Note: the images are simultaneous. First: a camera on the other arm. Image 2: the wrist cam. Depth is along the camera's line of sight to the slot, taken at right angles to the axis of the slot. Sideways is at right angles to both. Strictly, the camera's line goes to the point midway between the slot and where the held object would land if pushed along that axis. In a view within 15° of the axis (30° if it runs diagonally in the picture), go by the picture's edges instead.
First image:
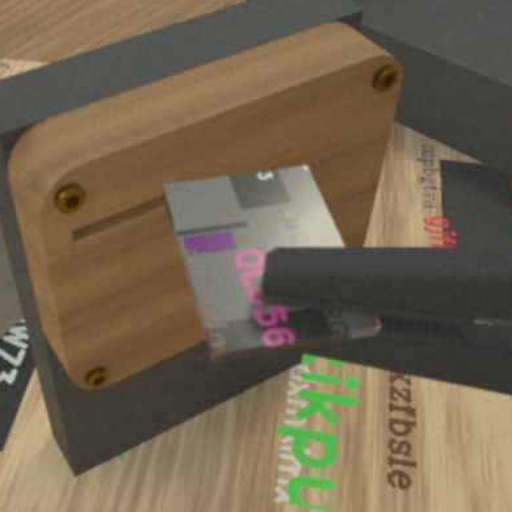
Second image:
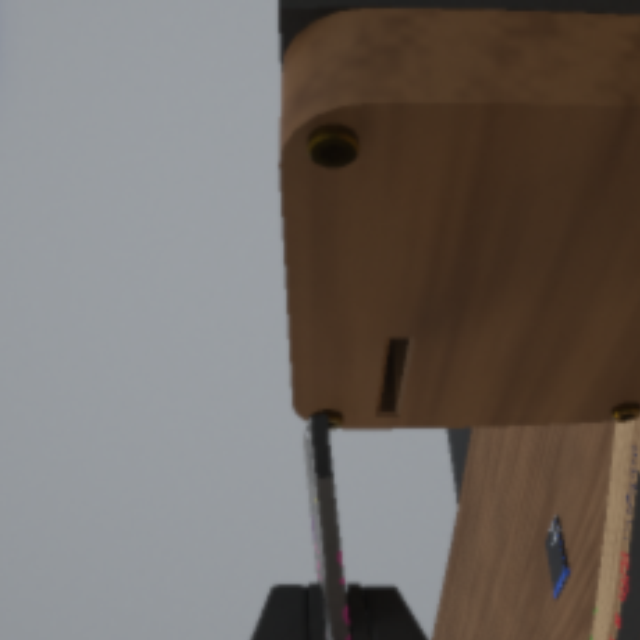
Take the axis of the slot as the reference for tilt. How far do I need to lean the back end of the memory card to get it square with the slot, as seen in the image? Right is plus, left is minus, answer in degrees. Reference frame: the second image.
-5°
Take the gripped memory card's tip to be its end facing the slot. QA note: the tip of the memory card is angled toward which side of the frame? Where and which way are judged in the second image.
Left
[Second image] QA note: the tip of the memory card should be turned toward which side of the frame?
Right
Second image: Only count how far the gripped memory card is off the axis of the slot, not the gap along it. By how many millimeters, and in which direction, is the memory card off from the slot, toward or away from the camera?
12.0 mm toward the camera
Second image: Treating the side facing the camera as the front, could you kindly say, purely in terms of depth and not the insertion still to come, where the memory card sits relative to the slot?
In front of it
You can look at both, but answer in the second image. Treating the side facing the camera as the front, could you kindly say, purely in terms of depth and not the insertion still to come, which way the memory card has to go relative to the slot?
Toward the back
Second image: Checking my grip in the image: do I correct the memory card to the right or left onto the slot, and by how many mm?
Right, 11.2 mm
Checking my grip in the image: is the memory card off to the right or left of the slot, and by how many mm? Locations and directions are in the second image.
Left, 11.2 mm
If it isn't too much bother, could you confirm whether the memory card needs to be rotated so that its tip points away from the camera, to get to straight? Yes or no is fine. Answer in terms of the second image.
Yes
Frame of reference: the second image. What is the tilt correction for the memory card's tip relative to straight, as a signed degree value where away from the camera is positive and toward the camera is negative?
+17°
